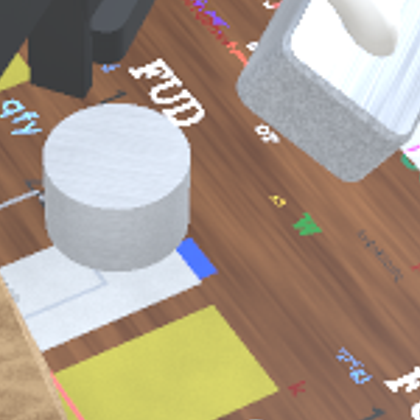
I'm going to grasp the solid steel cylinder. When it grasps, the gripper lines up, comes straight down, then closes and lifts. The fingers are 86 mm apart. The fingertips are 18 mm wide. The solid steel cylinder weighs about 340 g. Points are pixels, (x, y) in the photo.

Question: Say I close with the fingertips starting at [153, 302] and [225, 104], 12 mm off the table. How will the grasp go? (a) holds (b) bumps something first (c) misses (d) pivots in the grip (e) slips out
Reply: e
